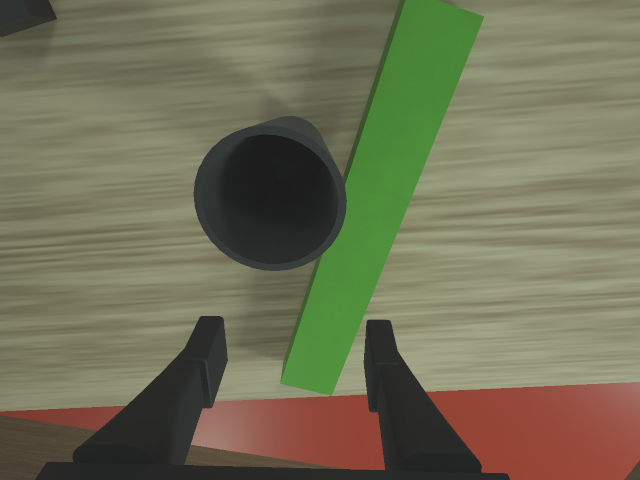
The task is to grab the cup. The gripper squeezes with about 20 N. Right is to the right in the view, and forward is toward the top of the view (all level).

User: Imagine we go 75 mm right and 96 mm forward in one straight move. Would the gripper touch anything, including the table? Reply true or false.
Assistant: false
